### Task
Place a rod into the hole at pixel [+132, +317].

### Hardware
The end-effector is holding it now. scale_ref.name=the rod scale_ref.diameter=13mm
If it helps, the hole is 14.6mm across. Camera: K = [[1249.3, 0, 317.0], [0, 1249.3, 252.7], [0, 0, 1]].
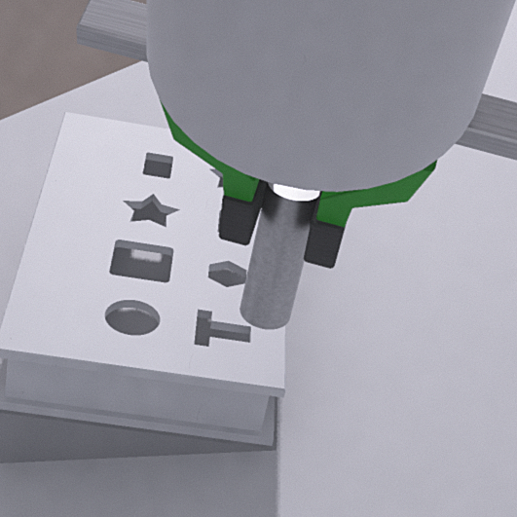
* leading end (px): (265, 312)
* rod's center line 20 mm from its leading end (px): (279, 250)
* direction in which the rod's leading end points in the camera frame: [-0.20, 0.77, 0.60]
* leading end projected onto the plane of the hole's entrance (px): (253, 362)

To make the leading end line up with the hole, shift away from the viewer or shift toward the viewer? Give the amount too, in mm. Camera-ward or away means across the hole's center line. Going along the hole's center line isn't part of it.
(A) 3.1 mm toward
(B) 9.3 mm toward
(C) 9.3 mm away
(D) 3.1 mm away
C

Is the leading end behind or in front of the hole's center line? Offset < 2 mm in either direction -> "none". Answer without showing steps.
in front

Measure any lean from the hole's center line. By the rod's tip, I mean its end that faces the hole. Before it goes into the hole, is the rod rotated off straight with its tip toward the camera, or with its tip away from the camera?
It's rotated with its tip away from the camera.

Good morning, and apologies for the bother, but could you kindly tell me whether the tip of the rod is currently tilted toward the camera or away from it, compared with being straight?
Away
